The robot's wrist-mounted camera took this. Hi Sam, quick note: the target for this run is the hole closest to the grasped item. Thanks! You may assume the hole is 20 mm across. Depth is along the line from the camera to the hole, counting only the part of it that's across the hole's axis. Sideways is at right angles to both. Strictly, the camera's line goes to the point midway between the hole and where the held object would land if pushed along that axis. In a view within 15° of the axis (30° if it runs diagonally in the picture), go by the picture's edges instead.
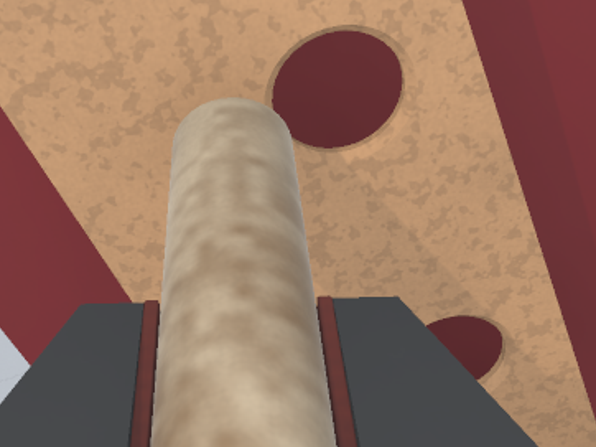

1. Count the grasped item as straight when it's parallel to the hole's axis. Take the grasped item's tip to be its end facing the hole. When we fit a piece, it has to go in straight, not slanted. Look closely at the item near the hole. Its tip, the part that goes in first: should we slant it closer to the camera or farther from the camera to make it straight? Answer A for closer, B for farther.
B
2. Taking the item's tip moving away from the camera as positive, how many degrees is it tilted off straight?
-2°
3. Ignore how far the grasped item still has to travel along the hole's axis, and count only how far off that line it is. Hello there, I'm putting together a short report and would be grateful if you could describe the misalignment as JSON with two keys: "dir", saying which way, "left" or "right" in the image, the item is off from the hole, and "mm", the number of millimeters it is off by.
{"dir": "left", "mm": 17.0}
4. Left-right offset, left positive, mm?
17.0 mm
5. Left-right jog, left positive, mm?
-17.0 mm
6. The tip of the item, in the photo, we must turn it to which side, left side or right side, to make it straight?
left
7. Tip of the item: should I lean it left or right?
Left.
